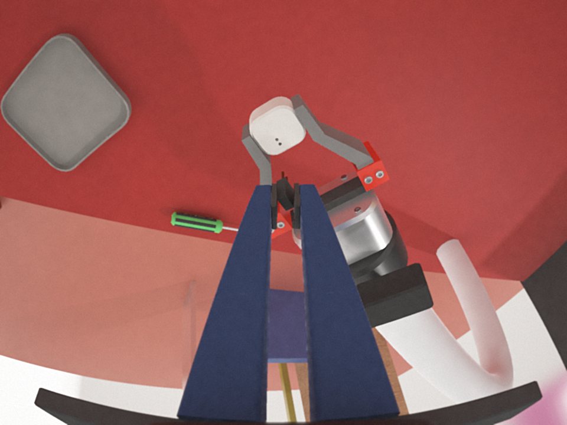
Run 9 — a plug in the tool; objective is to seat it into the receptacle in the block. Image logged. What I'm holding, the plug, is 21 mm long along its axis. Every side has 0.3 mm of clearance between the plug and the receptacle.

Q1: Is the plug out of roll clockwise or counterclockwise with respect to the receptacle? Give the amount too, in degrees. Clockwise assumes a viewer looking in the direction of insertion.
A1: Can't tell exactly from this view: somewhere between 28 degrees clockwise and 4 degrees counterclockwise. A closer look or another angle would help.
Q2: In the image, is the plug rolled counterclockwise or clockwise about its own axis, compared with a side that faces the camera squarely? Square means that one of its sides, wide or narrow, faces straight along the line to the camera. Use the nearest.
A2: counterclockwise
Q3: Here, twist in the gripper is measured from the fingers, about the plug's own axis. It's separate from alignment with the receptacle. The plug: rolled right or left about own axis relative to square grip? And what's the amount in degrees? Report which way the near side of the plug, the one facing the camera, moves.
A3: Hard to tell from this view: somewhere between 50 degrees left and 18 degrees left. A closer look or another angle would help.
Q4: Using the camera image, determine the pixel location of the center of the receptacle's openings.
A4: (278,141)
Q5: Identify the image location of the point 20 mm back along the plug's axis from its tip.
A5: (285,202)
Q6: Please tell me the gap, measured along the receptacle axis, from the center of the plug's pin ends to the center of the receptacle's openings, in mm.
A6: 35.0 mm
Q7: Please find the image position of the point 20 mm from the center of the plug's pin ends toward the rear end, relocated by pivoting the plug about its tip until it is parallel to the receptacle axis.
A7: (289,200)
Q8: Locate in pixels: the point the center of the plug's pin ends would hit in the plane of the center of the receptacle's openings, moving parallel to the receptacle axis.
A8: (278,141)
